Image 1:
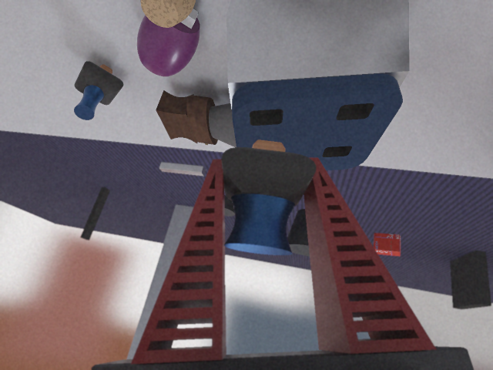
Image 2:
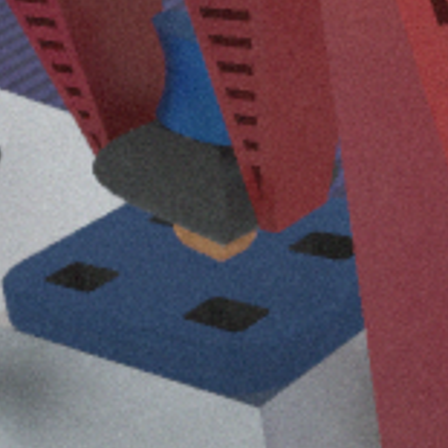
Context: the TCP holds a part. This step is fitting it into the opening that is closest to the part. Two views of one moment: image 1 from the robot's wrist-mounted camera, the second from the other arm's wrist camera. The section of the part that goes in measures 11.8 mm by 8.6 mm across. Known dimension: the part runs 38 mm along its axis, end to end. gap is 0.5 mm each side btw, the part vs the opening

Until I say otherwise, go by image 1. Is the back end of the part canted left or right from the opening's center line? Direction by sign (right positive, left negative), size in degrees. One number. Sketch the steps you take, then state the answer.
Tip at (268, 146)
30 mm back along its center line: (260, 224)
If it were straight, that would be at (275, 224)
The difference has a component of 14.7 px left
At about 3.05 px/mm, that's 14.7 / 3.05 = 4.8 mm
Its back end leans asin(4.8 / 30) = 9° that way, so its tip points right
Answer: -9
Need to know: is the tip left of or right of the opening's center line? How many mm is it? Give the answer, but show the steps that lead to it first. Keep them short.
Tip at (268, 146), opening at (266, 117)
Gap along the axis ≈ 12.7 mm
Pushed straight in, it lands at (266, 117)
Its miss has a component of 0.0 px right
Scale that way ≈ 2.6 px/mm
Offset = 0.0 / 2.6 = 0.0 mm
Answer: 0.0 mm
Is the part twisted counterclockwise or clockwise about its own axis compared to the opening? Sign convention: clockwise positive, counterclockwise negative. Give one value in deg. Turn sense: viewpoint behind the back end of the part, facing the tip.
5
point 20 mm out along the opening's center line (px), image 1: (270, 163)
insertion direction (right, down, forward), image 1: [-0.04, -0.91, 0.41]
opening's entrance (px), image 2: (226, 314)
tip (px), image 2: (214, 244)
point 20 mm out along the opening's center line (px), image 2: (207, 203)
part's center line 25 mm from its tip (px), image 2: (210, 105)
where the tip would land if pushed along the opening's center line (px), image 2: (226, 313)
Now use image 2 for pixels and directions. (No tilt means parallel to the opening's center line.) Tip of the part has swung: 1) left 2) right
1
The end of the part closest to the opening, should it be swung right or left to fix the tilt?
It should be swung right.
